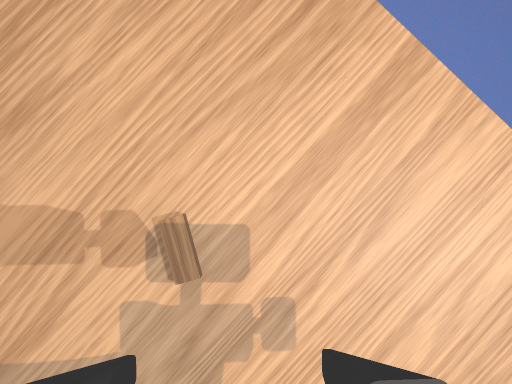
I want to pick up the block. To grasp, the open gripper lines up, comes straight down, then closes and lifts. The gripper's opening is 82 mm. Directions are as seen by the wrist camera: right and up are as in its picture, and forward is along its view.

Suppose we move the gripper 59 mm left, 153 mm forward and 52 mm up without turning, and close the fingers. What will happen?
It's held firmly, and lifts cleanly.

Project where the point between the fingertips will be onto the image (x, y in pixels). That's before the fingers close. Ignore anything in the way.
[179, 218]

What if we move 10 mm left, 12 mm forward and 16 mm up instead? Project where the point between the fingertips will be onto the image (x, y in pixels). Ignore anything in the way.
[211, 317]

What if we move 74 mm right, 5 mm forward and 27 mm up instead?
[391, 300]

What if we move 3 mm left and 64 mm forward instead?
[233, 310]

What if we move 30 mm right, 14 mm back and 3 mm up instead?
[302, 375]

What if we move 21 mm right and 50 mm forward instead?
[270, 319]

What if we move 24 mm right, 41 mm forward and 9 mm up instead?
[278, 308]

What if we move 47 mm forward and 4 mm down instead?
[236, 327]
